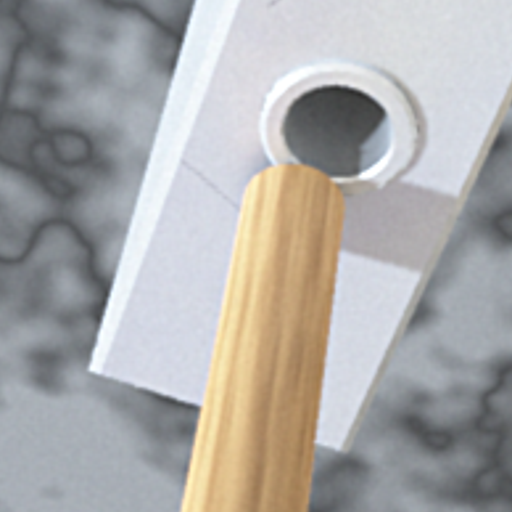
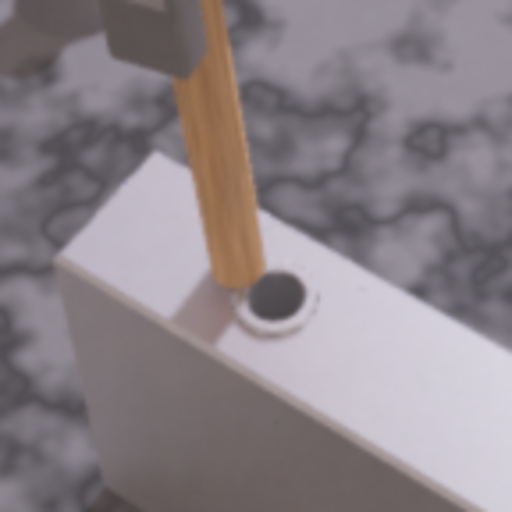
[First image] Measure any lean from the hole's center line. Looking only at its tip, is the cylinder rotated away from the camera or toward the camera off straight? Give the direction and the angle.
Toward the camera, 1.8°

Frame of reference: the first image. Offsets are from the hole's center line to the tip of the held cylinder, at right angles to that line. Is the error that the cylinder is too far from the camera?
Yes

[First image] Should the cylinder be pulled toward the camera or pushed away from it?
pulled

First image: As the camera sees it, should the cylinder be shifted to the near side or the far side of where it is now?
the near side

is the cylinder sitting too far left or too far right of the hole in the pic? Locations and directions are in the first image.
too far left

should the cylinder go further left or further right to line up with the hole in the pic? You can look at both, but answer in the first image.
further right
